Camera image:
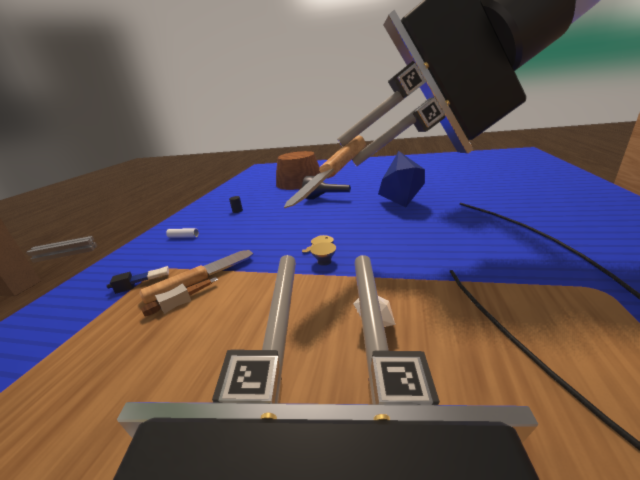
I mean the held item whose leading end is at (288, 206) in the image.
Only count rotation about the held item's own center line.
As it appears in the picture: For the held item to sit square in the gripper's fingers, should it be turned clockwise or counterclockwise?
Counterclockwise
